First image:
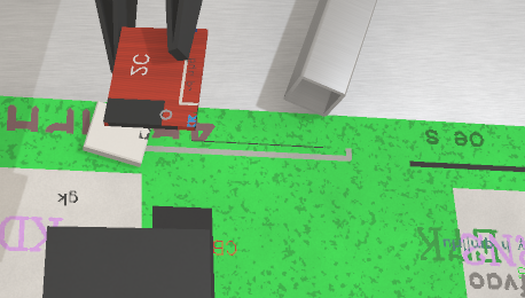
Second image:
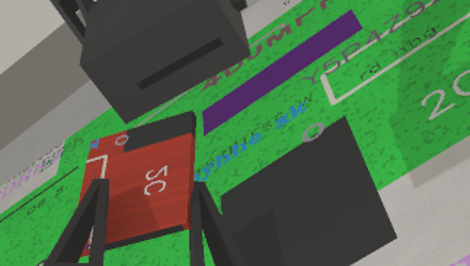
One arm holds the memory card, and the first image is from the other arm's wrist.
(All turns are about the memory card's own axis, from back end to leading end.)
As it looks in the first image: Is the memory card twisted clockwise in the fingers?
yes
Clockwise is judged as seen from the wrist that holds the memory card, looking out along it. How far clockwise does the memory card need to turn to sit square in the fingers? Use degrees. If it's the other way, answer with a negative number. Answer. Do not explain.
26
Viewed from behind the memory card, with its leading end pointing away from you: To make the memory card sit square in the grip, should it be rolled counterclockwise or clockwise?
clockwise
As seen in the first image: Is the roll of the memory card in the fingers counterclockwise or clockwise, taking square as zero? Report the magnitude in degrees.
26° clockwise
